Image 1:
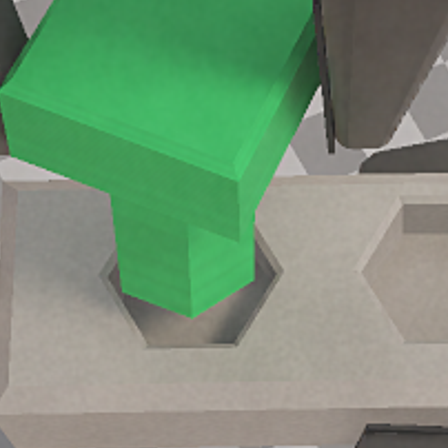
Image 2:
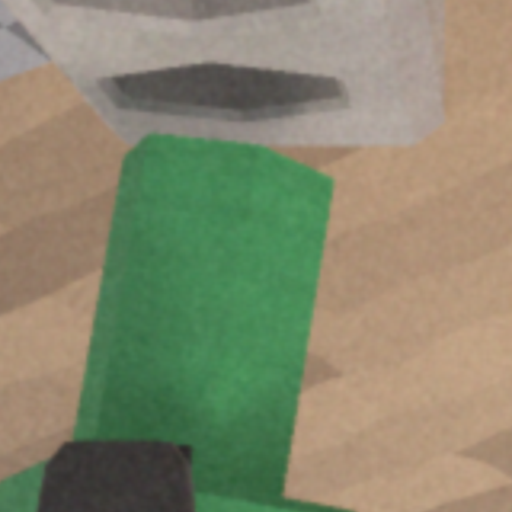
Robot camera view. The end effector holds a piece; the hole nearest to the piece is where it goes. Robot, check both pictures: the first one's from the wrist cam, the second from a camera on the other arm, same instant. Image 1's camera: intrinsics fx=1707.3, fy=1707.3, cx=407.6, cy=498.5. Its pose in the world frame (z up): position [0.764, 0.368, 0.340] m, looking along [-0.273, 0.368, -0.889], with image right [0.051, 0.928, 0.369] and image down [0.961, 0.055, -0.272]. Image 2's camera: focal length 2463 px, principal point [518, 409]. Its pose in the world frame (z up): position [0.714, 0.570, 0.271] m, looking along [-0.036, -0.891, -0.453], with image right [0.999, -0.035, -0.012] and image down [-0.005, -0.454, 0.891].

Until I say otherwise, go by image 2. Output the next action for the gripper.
Swing the piece's tail end 9° right and 4° away from the camera, pivoting on its tip. Roll it 22° counterclockwise, as seen from its tail end. Then guide it straight in.
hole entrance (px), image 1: [191, 272]
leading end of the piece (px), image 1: [184, 253]
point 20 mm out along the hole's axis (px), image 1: [166, 194]
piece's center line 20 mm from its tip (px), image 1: [177, 145]
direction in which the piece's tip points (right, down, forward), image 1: [-0.09, 0.41, 0.91]
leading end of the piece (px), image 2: [228, 167]
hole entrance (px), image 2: [227, 94]
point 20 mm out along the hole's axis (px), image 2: [224, 356]
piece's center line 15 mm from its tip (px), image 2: [195, 360]
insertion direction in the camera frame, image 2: [0.00, -1.00, 0.09]
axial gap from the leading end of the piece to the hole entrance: 5.6 mm
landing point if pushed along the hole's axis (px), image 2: [229, 94]
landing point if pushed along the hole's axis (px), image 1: [190, 274]
